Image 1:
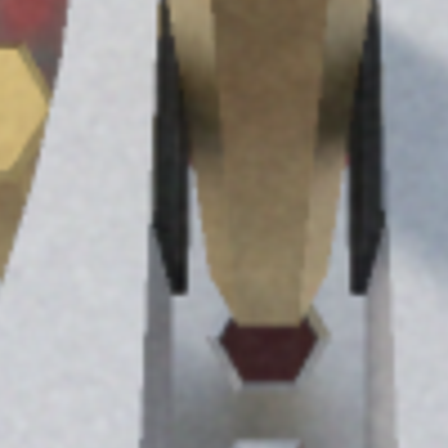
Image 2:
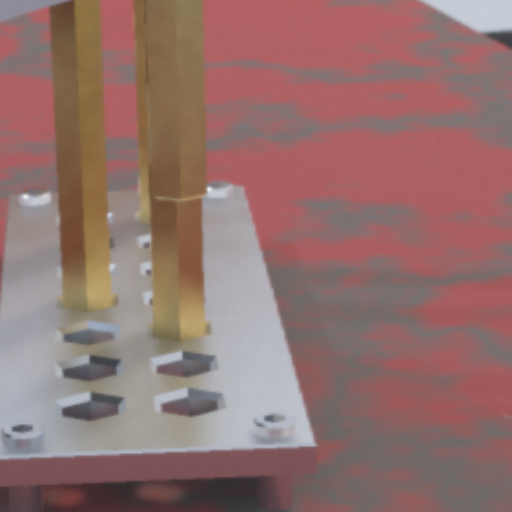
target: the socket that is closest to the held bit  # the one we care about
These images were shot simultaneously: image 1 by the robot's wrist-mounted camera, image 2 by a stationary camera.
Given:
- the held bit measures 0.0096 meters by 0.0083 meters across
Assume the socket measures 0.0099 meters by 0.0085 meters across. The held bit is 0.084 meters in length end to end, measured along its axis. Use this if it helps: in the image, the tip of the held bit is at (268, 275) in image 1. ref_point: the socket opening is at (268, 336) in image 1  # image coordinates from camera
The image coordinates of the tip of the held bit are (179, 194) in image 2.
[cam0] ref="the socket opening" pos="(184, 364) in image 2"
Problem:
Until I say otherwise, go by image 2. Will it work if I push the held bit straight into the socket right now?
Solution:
Yes. It's lined up and straight, so slide it straight in.
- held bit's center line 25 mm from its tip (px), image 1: (268, 196)
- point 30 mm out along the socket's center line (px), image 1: (268, 269)
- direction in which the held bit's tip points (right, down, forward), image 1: [0.00, 0.39, 0.92]
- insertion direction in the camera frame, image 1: [0.00, 0.39, 0.92]
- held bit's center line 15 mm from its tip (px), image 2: (176, 98)
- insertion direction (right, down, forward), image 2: [0.04, 0.94, 0.33]
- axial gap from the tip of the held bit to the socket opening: 27.7 mm
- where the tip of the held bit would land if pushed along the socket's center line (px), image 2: (183, 363)
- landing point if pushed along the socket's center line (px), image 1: (268, 336)
